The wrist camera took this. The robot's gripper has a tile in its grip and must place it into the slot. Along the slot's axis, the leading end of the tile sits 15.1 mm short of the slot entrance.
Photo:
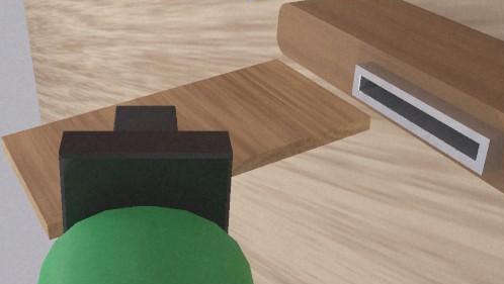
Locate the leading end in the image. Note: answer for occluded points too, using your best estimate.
[319, 90]
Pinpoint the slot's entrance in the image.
[412, 114]
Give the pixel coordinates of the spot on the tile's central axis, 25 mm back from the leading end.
[252, 111]
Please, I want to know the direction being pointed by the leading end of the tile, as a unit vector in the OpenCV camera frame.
[0.91, -0.24, 0.34]
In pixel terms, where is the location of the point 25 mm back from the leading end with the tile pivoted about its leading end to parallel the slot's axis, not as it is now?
[251, 104]
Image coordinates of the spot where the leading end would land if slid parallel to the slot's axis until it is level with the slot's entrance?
[358, 82]
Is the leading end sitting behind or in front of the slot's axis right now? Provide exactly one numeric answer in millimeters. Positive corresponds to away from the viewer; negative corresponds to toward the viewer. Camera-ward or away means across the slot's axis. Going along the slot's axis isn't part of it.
20.4
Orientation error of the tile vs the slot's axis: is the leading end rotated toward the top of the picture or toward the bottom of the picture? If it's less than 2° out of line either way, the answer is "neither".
Up
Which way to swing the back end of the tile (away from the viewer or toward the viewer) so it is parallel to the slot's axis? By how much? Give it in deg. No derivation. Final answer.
1° toward
